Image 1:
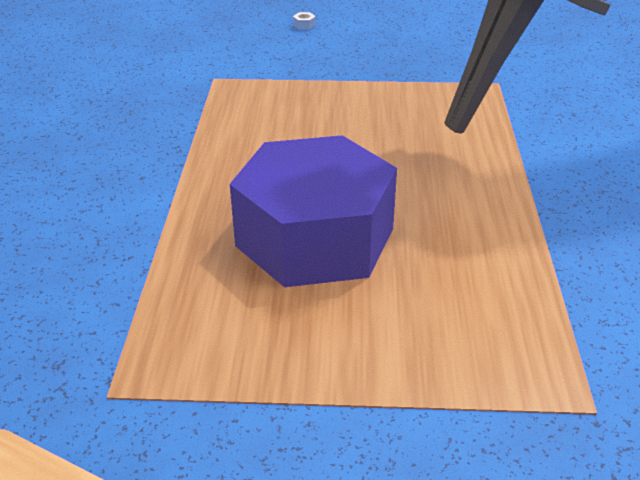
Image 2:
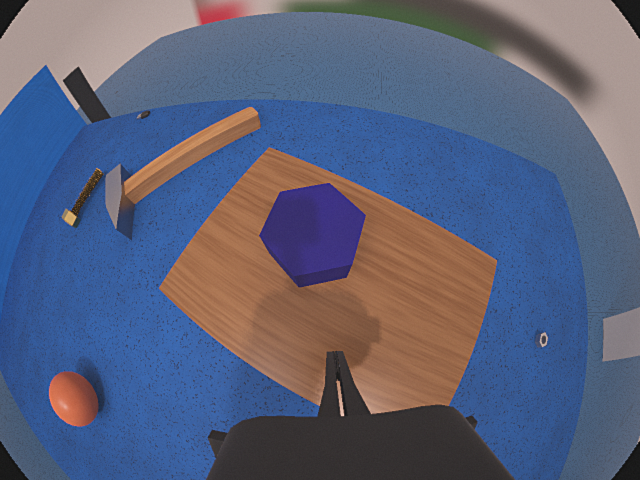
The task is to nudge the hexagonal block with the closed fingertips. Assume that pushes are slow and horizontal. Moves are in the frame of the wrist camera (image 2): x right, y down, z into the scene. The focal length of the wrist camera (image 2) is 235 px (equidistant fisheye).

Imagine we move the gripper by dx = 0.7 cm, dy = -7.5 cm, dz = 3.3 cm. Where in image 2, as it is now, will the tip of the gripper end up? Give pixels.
[342, 248]

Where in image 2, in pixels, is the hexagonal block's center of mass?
[313, 235]

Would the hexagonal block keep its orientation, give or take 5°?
No

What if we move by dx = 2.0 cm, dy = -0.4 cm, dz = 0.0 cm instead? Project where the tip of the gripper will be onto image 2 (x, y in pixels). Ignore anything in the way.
[362, 348]
